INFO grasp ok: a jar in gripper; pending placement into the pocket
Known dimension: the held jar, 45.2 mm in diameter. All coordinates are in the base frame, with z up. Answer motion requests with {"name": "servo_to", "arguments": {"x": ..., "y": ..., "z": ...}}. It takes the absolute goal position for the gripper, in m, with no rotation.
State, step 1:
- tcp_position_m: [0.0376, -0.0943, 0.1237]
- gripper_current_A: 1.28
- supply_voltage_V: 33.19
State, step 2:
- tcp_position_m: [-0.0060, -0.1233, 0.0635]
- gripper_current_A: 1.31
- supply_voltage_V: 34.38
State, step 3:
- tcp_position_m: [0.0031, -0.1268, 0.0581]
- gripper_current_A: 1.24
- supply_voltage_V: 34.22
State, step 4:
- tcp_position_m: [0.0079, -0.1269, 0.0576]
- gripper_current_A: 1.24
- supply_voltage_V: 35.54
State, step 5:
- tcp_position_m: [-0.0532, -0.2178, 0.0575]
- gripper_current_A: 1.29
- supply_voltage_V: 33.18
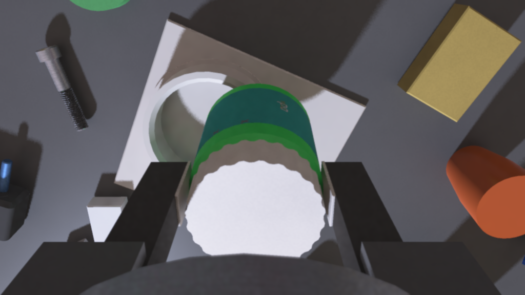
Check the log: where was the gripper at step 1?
[0.0376, -0.0943, 0.1237]
